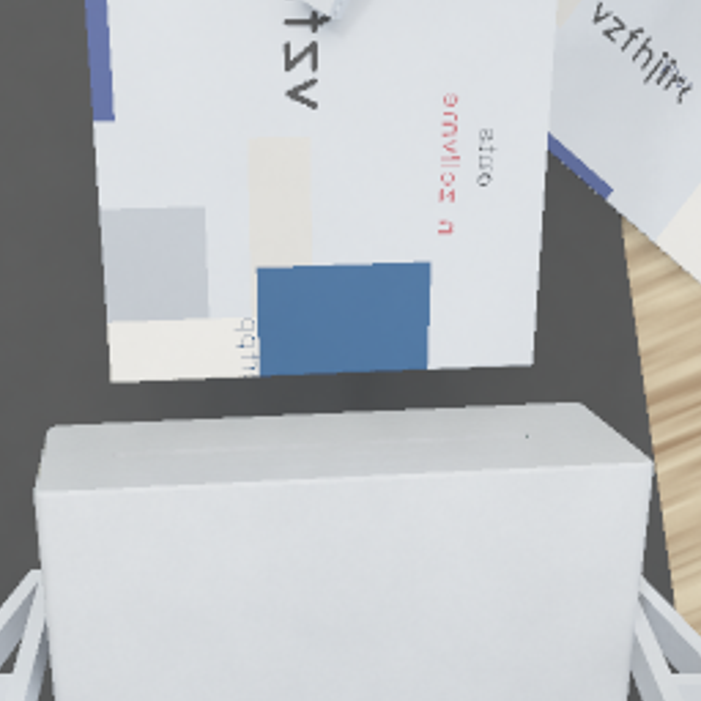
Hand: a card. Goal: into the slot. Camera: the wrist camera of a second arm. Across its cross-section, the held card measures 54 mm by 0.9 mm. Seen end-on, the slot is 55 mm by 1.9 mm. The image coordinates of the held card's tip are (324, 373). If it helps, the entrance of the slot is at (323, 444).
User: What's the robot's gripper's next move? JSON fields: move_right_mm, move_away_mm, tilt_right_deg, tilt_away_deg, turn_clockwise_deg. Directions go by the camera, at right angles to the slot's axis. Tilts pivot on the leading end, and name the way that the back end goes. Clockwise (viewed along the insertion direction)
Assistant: {"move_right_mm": -0.1, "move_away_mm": 0.4, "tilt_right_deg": 0, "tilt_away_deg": 0, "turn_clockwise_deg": 0}
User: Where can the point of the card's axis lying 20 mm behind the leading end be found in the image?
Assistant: (324, 210)
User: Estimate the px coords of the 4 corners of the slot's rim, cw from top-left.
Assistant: (115, 452), (523, 433), (527, 437), (115, 457)
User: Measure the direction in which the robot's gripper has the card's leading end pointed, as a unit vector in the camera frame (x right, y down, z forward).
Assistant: [0.02, 0.92, 0.40]
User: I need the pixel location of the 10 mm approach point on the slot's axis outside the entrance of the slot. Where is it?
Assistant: (323, 369)
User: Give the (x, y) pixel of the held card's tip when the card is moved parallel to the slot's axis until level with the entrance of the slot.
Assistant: (324, 445)
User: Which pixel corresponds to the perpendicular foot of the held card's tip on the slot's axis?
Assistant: (323, 372)
